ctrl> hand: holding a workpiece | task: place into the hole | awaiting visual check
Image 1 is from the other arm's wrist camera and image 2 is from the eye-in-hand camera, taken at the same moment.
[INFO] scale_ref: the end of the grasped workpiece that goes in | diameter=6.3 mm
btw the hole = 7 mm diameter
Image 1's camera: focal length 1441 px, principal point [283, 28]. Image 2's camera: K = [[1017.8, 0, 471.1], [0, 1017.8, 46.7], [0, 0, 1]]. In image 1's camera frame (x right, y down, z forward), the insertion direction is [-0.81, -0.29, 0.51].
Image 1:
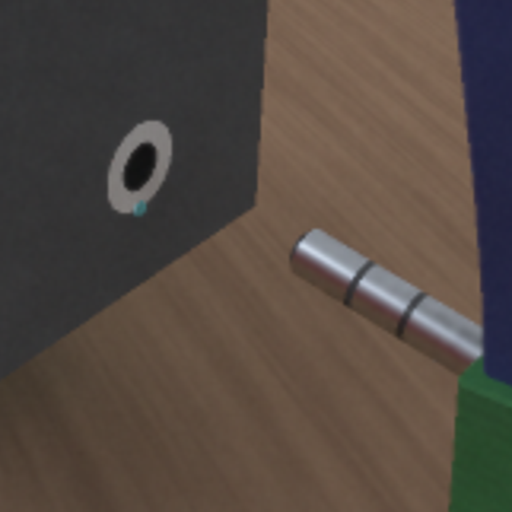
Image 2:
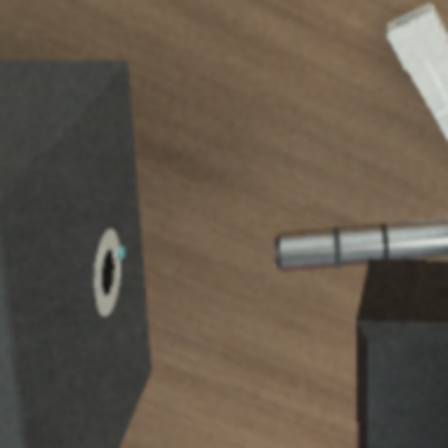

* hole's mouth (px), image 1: [140, 166]
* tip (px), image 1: [299, 247]
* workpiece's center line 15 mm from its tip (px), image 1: [399, 308]
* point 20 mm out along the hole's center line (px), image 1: [262, 221]
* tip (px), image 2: [274, 252]
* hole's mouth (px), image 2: [107, 272]
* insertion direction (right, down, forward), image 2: [-1.00, 0.00, -0.06]
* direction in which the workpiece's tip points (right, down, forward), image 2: [-0.98, 0.05, -0.21]
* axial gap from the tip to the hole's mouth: 24.8 mm
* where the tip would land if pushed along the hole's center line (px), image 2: [112, 254]
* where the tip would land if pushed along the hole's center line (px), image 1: [147, 179]

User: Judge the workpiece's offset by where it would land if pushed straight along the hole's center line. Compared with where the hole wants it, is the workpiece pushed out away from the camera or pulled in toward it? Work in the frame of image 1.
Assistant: Pushed out

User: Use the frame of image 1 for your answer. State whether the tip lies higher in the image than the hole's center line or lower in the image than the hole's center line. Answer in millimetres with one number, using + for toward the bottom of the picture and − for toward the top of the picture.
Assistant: 1.1

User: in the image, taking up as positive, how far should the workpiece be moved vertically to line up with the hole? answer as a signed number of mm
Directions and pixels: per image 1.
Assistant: +1.1 mm

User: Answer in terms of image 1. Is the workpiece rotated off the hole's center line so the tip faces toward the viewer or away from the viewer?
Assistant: toward

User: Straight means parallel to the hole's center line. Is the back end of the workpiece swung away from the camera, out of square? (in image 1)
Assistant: Yes

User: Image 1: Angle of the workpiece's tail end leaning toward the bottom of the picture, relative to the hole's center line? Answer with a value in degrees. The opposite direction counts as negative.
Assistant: 7

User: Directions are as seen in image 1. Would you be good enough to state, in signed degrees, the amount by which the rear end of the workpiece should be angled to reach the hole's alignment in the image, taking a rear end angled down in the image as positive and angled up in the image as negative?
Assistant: -7°
